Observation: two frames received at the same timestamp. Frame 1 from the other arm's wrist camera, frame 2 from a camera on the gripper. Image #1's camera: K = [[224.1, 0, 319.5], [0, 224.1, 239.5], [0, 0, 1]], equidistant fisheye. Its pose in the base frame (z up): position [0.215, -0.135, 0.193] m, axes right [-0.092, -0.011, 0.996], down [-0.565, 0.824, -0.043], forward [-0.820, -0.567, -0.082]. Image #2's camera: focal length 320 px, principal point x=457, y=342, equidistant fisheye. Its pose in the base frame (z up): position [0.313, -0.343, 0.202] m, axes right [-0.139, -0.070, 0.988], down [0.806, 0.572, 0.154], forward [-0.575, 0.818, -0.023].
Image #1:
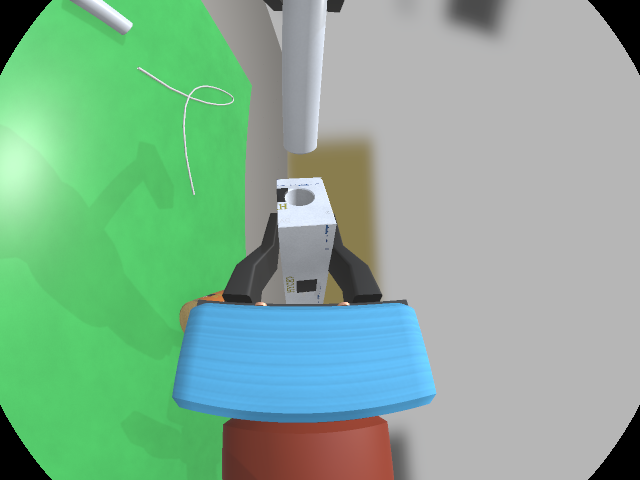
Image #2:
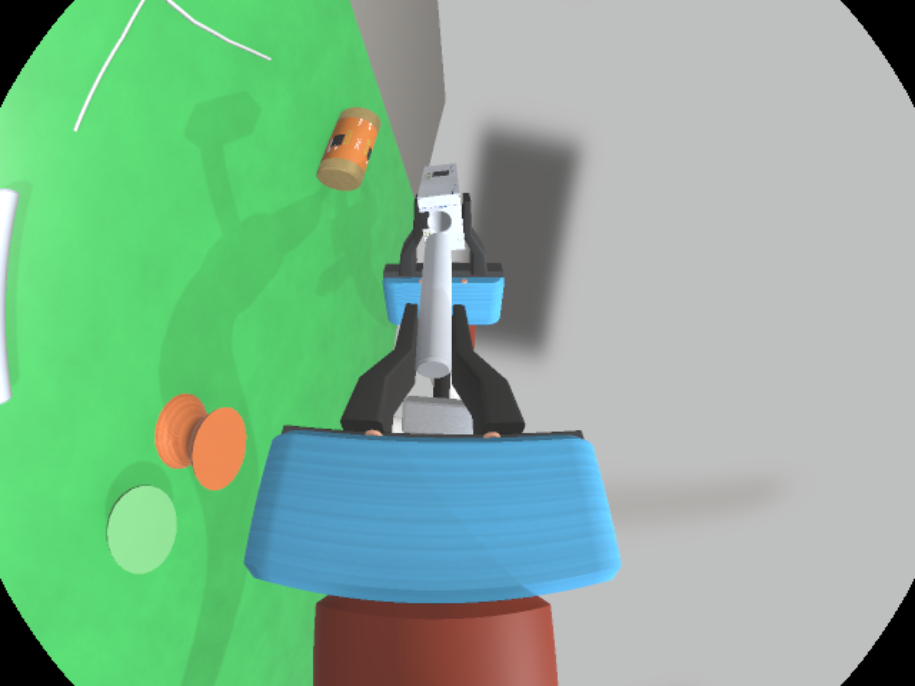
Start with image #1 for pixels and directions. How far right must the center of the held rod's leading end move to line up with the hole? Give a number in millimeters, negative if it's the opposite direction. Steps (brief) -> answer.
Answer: Leading end at x=300, y=147, hole at x=299, y=196
Gap along the axis ≈ 28.6 mm
Pushed straight in, it lands at x=299, y=196
Its miss has a component of 0.0 px right
Scale that way ≈ 1.86 px/mm
Offset = 0.0 / 1.86 = 0.0 mm
Final answer: 0.0
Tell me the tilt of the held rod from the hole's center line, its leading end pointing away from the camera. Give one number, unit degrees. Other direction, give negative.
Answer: +7
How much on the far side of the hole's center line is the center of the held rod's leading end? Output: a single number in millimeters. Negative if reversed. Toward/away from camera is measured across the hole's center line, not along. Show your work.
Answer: Image #1: leading end at x=300, y=147, hole at x=299, y=196
Image #2: leading end at x=438, y=241, hole at x=439, y=222
Let g be the gap along the axis, d the offset away from image #1's camera, and s the offset to the right in image #1
s ≈ 0.0 mm
In image #1 it looks 23.2 mm out along the axis: 0.81 g + 0.58 d = 23.2
In image #2 it looks 11.9 mm out along the axis: 0.42 g - 0.91 d - 0.06 s = 11.9
Solving: g = 28.6 mm, d = 0.1 mm
Final answer: +0.1
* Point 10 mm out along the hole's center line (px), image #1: x=299, y=180
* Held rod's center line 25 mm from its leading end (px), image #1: x=301, y=96
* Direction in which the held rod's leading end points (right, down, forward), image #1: [-0.06, 0.59, 0.80]
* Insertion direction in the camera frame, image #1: [-0.07, 0.68, 0.73]
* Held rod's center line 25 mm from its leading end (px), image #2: x=437, y=268
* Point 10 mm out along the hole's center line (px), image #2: x=439, y=228
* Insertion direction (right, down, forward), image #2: [-0.03, -0.72, 0.69]
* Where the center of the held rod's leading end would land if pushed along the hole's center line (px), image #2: x=439, y=222
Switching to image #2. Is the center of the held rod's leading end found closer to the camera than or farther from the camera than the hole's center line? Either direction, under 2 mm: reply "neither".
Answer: neither
